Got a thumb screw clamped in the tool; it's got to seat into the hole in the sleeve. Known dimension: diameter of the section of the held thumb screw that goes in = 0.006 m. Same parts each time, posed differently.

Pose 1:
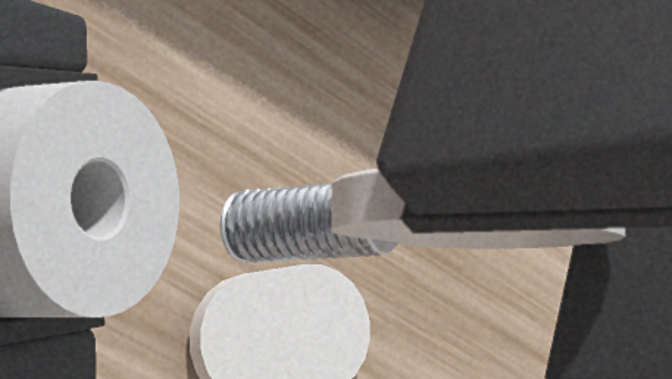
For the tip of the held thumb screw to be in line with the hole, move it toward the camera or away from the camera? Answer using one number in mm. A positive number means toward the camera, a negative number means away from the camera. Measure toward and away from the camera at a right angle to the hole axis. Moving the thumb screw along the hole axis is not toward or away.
2

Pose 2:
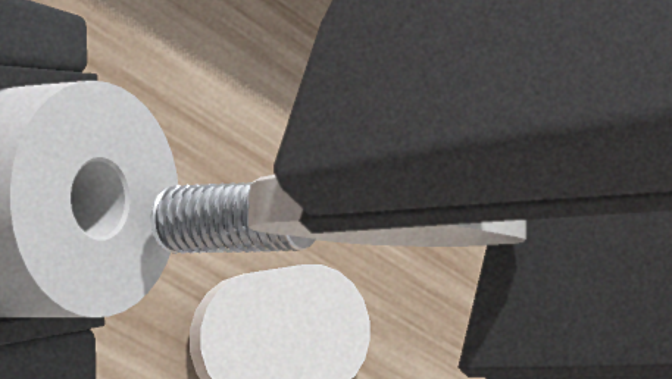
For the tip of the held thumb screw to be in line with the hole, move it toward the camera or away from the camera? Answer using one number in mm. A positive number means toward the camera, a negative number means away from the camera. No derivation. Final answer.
6
